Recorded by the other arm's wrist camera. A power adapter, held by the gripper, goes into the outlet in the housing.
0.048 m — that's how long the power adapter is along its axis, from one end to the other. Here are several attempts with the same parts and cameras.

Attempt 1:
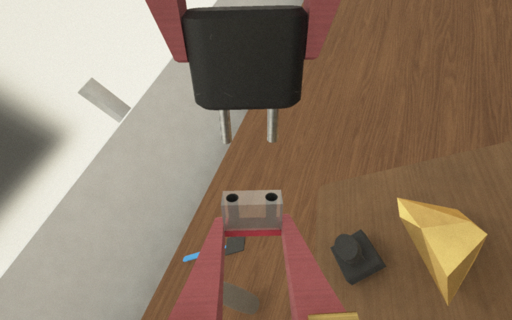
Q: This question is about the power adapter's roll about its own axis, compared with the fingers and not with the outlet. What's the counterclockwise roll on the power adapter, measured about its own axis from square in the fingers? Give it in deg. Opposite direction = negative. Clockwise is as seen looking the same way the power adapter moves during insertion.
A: 0
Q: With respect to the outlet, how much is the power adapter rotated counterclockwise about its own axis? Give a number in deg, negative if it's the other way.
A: 0
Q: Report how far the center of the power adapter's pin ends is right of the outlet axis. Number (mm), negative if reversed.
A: 0.0
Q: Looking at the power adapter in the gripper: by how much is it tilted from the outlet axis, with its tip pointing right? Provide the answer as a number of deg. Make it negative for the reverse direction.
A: 0

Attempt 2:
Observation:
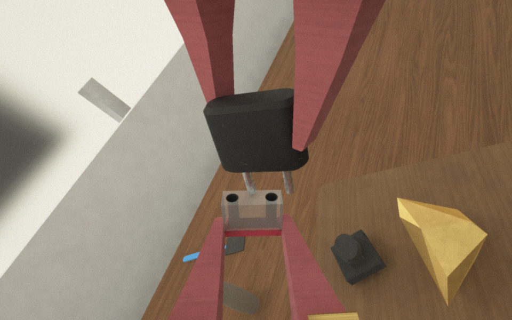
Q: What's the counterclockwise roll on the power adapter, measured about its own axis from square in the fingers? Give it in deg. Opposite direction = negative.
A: 25
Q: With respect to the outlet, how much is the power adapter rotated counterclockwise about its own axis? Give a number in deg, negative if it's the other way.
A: -13
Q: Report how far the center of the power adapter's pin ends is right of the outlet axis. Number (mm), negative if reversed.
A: 9.4
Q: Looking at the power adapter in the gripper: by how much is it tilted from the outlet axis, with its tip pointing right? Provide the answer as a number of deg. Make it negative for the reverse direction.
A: 11

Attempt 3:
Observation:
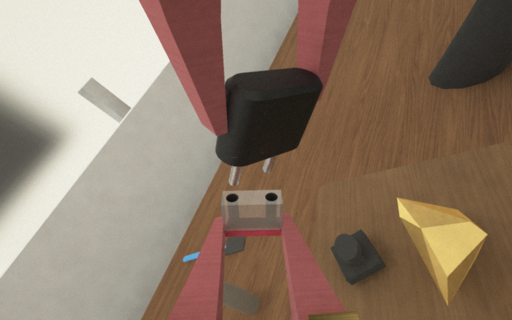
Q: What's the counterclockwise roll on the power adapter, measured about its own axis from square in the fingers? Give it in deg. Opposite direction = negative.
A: 0
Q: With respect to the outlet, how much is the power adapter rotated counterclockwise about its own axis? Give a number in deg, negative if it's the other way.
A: 36
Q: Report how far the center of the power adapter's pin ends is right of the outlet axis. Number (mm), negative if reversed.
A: -0.1
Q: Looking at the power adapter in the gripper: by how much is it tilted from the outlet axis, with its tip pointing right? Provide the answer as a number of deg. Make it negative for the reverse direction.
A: -13

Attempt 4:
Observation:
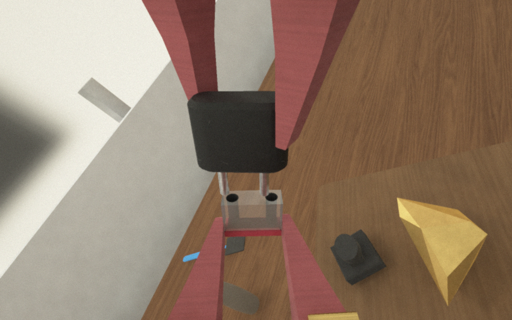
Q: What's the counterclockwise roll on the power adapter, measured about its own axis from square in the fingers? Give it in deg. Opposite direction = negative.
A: 30
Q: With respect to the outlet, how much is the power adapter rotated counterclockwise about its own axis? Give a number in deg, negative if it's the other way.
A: -4
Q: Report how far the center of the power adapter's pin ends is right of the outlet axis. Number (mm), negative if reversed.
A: -3.4
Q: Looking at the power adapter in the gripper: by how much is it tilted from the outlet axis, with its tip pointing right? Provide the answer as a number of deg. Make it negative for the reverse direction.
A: 0

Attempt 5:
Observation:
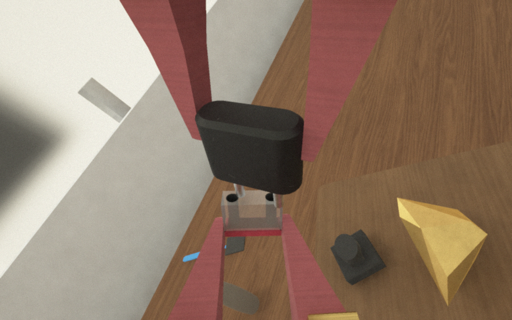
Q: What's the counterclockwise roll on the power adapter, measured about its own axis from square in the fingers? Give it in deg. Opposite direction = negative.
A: -1
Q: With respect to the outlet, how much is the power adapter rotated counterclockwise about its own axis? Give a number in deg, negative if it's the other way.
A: -23
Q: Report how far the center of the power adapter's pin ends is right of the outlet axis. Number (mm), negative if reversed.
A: 3.6
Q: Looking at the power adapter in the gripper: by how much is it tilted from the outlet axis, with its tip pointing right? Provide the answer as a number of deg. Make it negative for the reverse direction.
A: 5

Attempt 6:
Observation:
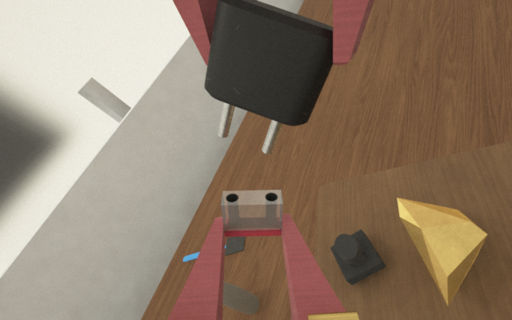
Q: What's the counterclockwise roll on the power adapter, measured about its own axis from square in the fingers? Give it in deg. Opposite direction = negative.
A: 16
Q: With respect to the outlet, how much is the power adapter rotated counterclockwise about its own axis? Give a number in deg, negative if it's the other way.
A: -15
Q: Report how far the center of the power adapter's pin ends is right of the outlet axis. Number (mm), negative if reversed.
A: -2.2
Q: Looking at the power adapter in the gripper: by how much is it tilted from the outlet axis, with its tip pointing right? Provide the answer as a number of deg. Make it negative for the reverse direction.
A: -16

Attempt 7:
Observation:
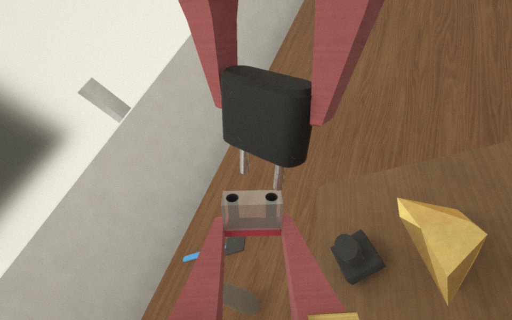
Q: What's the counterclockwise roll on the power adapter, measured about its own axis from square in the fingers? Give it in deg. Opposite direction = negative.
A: 0
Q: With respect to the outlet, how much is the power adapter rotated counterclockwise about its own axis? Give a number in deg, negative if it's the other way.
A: -36
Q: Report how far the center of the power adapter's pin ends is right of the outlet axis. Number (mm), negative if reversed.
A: 4.4
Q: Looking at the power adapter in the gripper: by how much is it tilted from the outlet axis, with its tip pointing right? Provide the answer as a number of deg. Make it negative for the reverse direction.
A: -3
